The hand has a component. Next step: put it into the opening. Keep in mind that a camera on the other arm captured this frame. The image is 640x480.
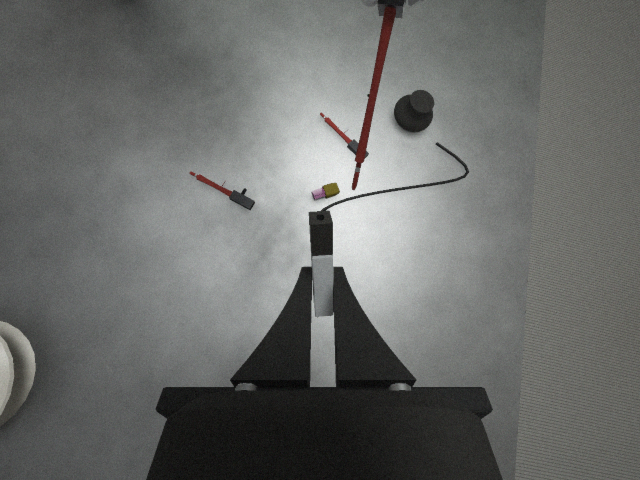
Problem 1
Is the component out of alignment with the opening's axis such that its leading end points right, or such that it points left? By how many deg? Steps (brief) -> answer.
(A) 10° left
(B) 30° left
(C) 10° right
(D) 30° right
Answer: Leading end at (353, 189)
50 mm back along its center line: (384, 39)
If it were straight, that would be at (359, 35)
The difference has a component of 27.6 px right
At about 3.23 px/mm, that's 27.6 / 3.23 = 8.5 mm
Its rear end leans asin(8.5 / 50) = 10° that way, so its leading end points left
Answer: A

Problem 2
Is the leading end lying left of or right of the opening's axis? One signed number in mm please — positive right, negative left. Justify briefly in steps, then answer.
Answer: Leading end at (353, 189), opening at (320, 217)
Gap along the axis ≈ 1.0 mm
Pushed straight in, it lands at (353, 191)
Its miss has a component of 32.9 px right
Scale that way ≈ 2.72 px/mm
Offset = 32.9 / 2.72 = 12.1 mm
Answer: 12.1

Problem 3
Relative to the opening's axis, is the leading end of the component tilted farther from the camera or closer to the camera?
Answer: Closer

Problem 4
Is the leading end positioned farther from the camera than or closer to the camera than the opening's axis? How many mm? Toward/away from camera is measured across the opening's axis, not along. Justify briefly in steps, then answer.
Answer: Leading end at (353, 189), opening at (320, 217)
Gap along the axis ≈ 1.0 mm
Pushed straight in, it lands at (353, 191)
Its miss has a component of 25.2 px farther from the camera
Scale that way ≈ 1.14 px/mm
Offset = 25.2 / 1.14 = 22.1 mm
Answer: 22.1 mm farther

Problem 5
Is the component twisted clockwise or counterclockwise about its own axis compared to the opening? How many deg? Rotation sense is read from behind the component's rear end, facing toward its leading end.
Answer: Can't tell exactly from this view: probably between 40° clockwise and 3° counterclockwise. I'd look again from closer, or from another side.
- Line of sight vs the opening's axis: 63°
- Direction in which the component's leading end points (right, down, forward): [-0.15, 0.89, 0.43]
